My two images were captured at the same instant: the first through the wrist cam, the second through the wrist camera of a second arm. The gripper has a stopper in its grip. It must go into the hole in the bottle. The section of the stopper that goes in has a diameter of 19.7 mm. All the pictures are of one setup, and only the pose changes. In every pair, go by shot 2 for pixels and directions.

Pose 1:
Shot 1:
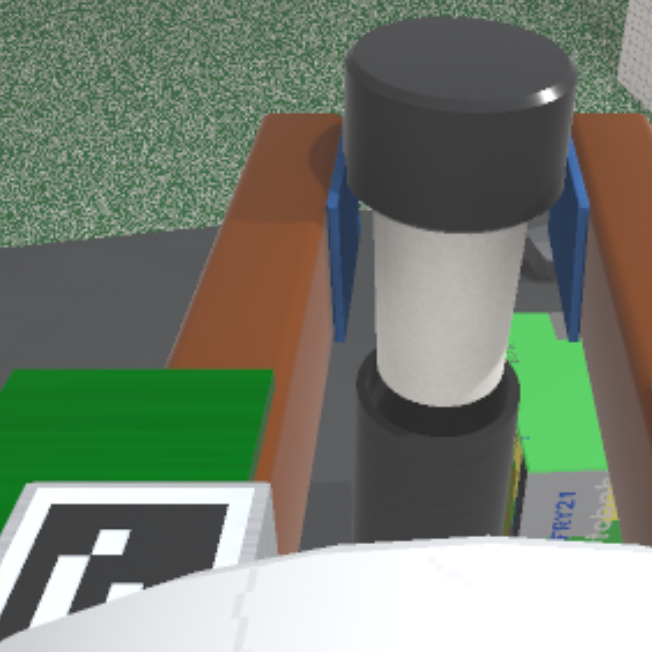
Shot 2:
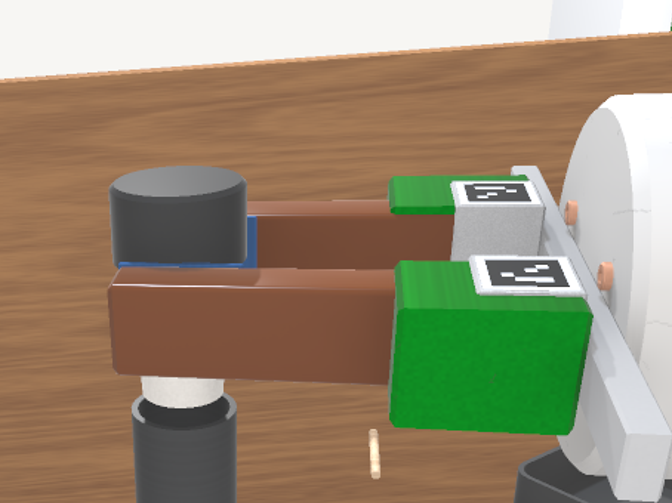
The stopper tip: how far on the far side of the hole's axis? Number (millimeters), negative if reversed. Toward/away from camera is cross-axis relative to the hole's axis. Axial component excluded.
0.0
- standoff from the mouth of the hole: 4.0 mm

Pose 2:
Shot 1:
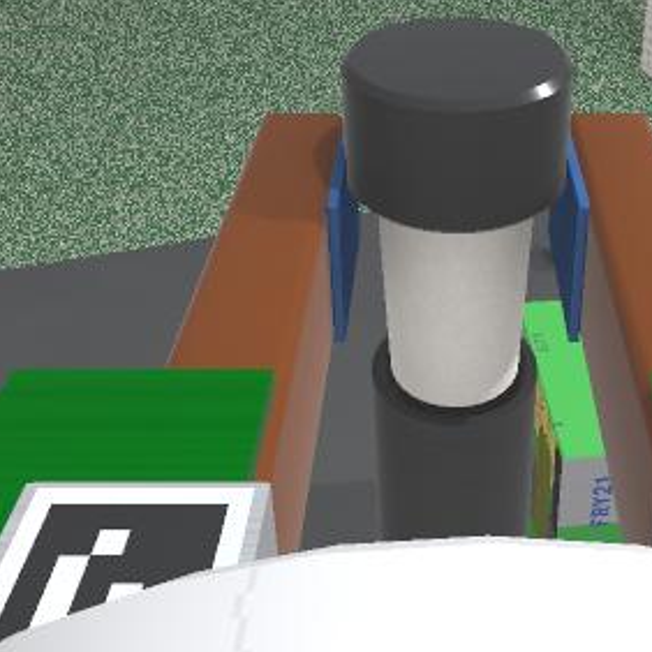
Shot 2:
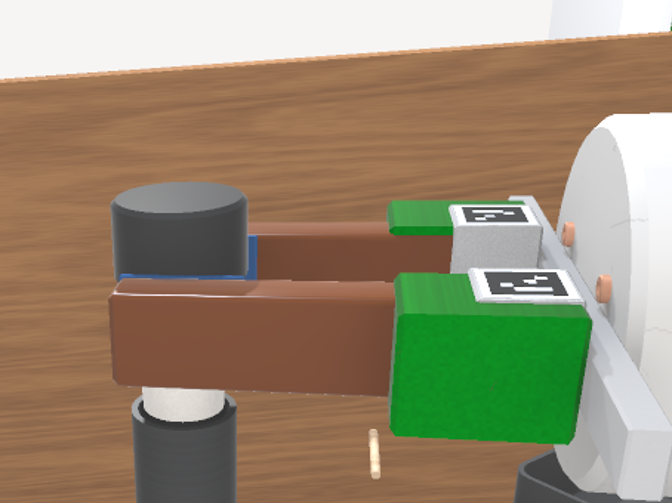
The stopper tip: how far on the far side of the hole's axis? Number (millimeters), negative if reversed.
0.0
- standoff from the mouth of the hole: 0.6 mm
